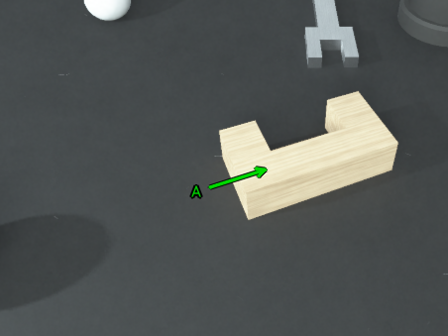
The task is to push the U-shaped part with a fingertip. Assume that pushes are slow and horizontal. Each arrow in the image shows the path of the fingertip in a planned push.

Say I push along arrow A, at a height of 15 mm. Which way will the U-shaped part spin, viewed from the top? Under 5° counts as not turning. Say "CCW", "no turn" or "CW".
no turn
